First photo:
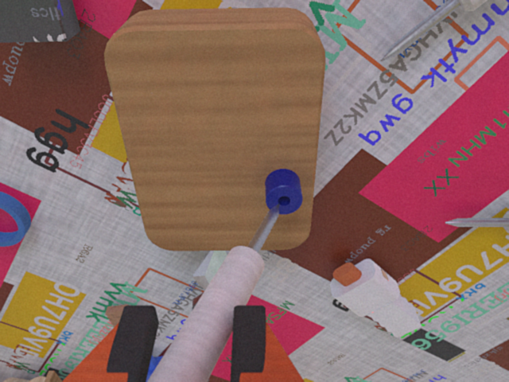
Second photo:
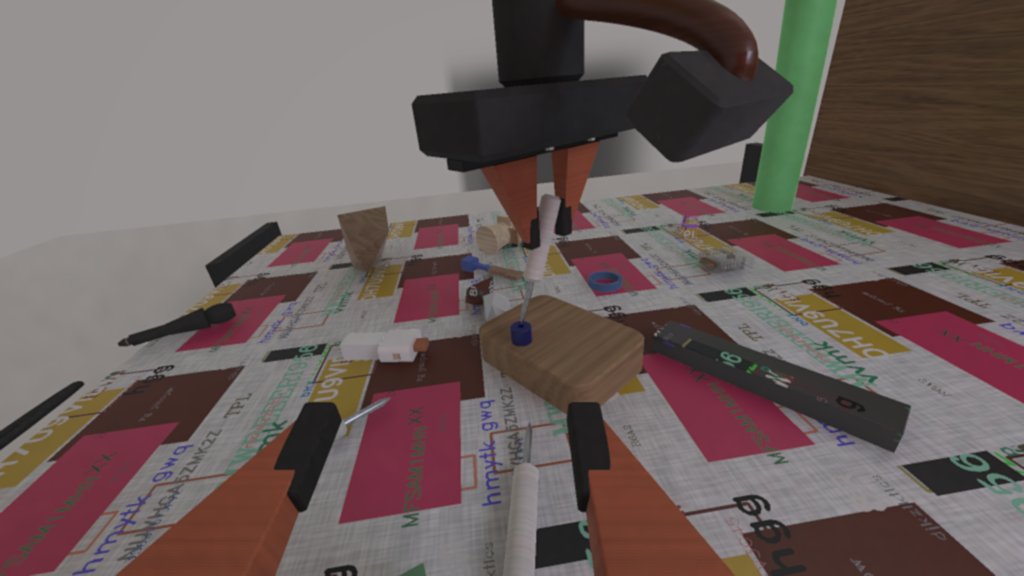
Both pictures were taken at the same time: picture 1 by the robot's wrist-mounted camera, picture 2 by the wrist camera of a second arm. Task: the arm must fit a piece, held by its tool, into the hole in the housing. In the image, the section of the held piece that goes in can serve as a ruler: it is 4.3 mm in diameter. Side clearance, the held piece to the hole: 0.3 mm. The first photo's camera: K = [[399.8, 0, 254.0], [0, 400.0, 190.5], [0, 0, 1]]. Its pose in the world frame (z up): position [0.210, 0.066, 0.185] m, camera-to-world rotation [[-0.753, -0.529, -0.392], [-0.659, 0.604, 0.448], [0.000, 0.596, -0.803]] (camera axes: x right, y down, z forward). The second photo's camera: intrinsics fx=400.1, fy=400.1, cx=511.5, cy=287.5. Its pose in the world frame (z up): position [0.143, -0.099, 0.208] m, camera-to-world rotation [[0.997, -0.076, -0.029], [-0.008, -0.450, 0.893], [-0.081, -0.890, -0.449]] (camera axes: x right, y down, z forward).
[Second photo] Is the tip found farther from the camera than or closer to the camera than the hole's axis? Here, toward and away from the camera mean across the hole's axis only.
farther

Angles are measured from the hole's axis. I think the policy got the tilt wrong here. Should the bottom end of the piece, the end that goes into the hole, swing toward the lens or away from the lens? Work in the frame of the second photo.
away

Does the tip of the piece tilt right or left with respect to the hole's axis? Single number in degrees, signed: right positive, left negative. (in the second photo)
-17

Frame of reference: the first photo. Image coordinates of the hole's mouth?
(284, 200)

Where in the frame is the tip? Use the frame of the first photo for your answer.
(278, 204)

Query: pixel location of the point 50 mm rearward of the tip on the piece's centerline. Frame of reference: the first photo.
(224, 300)

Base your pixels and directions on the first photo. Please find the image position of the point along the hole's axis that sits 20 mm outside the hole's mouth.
(287, 236)

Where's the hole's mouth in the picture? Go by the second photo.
(520, 326)

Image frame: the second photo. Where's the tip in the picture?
(521, 323)

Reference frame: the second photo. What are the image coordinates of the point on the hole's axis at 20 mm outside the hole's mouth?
(518, 300)

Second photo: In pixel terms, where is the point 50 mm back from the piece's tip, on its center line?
(538, 252)

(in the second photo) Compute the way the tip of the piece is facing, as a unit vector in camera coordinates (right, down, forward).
[-0.21, 0.95, 0.23]

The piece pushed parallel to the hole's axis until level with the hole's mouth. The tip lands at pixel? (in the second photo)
(521, 324)

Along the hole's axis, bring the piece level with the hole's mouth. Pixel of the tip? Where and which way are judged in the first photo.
(278, 203)
